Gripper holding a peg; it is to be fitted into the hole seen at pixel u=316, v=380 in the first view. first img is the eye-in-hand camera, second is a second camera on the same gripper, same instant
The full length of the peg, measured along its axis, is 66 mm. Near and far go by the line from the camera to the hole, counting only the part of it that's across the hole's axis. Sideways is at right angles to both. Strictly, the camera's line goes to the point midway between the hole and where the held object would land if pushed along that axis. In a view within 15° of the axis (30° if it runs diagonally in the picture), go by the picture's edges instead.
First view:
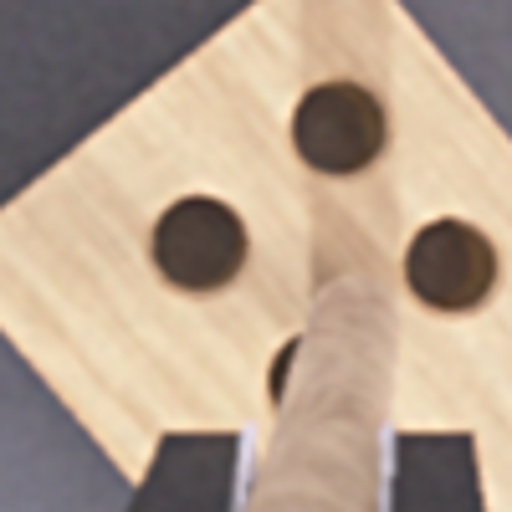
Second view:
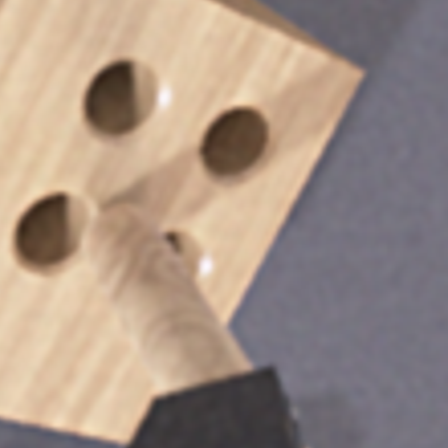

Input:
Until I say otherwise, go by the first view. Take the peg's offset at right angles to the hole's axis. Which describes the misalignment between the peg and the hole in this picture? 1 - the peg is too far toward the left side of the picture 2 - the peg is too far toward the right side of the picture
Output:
2
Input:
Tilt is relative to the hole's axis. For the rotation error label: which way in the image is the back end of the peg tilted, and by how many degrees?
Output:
Left, 9°
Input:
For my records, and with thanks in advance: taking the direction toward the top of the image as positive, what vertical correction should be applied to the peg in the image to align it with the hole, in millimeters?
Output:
-5.3 mm
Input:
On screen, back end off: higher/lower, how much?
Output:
Lower, 10°
